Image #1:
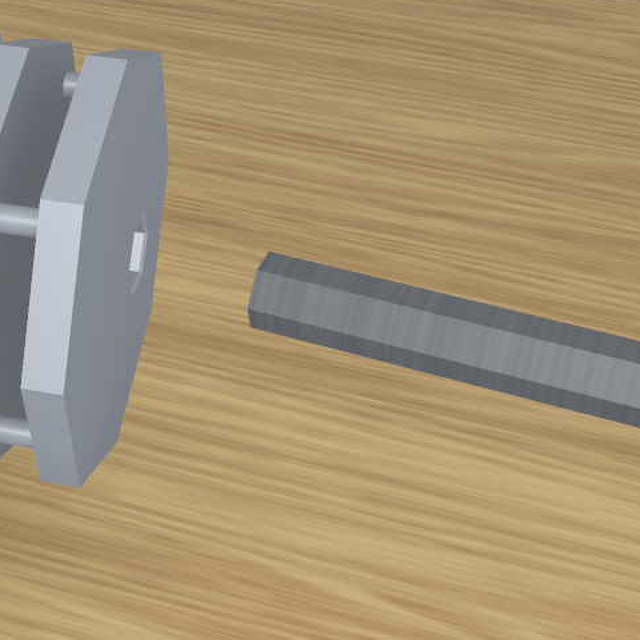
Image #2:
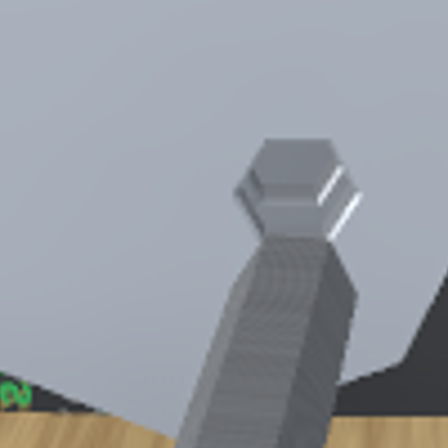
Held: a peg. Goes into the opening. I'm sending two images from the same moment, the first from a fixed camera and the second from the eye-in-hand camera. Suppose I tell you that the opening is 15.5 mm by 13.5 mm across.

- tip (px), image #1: (259, 289)
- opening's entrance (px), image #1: (138, 253)
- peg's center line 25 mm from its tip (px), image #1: (386, 321)
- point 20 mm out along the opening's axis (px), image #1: (239, 268)
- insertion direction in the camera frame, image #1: [-0.96, -0.14, 0.23]
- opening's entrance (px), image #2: (296, 195)
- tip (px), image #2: (295, 289)
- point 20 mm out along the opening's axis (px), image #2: (302, 248)
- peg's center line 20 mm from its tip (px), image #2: (275, 357)
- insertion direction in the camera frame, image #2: [0.02, -0.52, 0.85]
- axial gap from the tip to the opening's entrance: 24.3 mm
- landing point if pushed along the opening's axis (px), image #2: (288, 221)
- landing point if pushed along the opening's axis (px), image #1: (136, 271)
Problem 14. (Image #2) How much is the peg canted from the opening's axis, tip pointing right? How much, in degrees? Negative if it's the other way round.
8.5
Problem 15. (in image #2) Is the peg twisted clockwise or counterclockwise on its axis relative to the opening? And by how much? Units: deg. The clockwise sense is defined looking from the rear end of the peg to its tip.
1.3° clockwise
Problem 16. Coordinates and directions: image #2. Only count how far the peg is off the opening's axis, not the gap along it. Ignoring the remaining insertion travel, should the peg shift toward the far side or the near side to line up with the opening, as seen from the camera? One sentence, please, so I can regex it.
It should shift toward the near side.
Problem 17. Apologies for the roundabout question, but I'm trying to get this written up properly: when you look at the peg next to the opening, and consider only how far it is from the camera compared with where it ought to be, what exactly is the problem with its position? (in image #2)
It's too far from the camera
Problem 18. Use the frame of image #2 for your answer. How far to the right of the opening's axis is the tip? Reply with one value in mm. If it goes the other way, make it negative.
-1.4
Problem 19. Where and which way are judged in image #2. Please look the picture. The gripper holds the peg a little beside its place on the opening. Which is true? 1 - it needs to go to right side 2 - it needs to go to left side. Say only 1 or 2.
1
